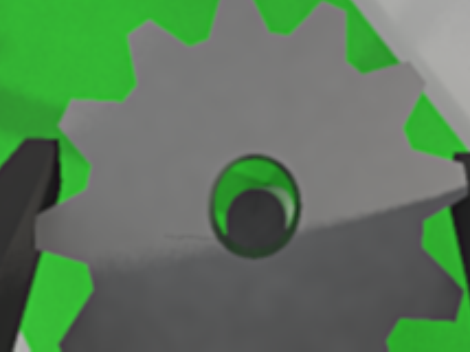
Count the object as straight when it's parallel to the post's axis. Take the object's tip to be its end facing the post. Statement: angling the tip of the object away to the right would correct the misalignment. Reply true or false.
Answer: true
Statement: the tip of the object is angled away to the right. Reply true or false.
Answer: false
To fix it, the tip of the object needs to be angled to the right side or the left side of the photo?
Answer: It needs to be angled to the right side.
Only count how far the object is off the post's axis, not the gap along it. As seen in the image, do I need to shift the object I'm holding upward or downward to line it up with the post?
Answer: downward
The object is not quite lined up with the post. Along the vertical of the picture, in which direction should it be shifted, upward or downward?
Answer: Downward
